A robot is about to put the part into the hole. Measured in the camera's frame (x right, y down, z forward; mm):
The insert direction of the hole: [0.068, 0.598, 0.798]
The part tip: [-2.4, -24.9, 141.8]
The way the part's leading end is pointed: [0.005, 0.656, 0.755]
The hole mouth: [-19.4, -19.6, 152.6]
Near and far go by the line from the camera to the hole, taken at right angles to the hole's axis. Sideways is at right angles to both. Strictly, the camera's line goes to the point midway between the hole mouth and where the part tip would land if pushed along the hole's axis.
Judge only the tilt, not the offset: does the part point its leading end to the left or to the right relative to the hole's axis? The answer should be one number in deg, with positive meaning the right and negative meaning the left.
-4.3
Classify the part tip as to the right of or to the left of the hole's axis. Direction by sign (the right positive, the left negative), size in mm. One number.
+17
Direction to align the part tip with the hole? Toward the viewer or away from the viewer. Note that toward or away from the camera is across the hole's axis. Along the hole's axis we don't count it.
away
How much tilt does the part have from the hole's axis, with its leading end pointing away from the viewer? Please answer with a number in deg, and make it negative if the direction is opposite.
-3.5
